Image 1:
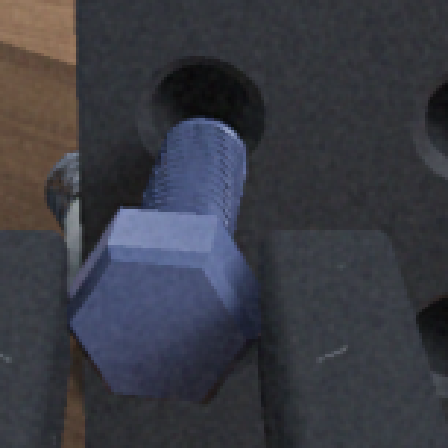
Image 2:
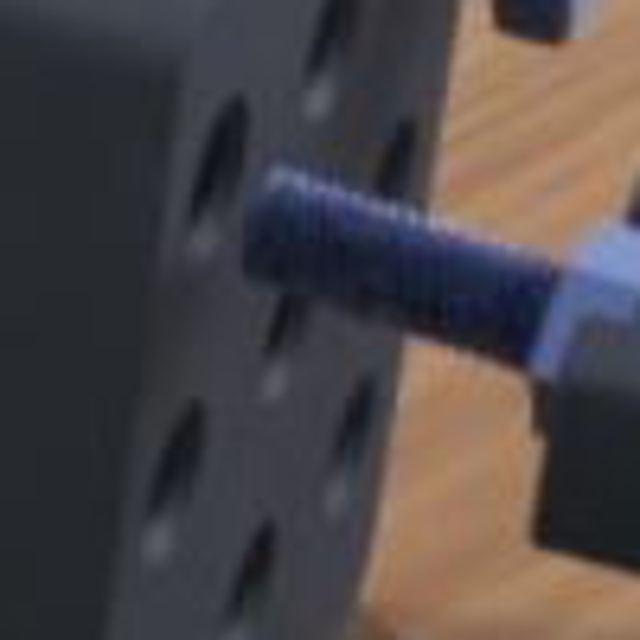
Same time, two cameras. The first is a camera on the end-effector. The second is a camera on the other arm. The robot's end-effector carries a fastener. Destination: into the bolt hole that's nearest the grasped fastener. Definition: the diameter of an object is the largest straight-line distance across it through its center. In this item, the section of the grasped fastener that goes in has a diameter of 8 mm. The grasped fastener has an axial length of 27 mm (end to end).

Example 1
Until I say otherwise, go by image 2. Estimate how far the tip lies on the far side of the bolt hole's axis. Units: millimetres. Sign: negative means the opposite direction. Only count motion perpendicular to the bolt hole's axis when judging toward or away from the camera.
1.5
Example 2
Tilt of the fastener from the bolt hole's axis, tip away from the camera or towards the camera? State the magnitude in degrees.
away, 4.2°
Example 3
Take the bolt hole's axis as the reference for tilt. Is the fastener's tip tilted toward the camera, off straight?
No.
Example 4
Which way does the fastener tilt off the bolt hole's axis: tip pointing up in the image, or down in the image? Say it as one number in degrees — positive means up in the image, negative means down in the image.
2.4
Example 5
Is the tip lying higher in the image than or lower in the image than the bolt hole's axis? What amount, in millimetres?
lower, 1.8 mm
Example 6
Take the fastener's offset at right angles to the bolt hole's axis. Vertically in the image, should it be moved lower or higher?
Higher
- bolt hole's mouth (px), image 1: (200, 116)
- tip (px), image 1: (203, 156)
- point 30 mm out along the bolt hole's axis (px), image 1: (182, 306)
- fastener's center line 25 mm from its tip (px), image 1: (160, 319)
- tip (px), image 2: (261, 223)
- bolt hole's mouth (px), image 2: (217, 181)
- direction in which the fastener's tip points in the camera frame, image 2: [-0.83, -0.25, 0.50]
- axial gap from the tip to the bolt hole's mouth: 3.2 mm
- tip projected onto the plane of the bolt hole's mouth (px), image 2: (215, 209)
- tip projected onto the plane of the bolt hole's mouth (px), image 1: (205, 140)
